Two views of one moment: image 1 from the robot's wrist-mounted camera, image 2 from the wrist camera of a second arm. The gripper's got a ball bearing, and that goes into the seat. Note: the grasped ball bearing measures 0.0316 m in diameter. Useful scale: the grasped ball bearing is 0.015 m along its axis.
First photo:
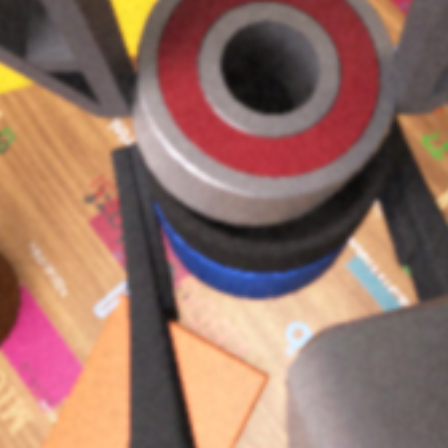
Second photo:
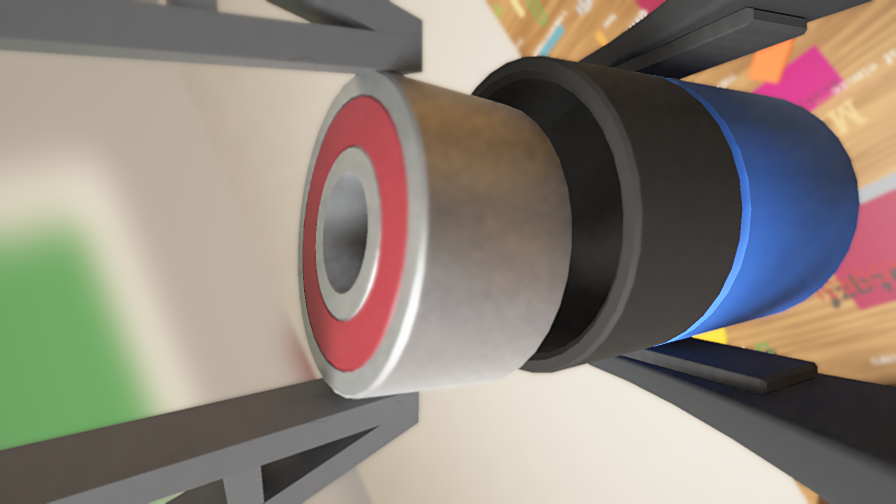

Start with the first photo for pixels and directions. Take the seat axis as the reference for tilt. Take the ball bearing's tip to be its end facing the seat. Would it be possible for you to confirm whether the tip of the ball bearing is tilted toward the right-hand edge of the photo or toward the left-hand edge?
It is tilted toward the left-hand edge.

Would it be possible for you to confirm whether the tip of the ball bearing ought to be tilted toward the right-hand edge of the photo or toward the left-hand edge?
It ought to be tilted toward the right-hand edge.

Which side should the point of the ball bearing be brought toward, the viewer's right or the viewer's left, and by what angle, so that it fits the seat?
The viewer's right, 8°

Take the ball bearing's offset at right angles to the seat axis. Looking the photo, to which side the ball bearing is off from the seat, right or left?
Left
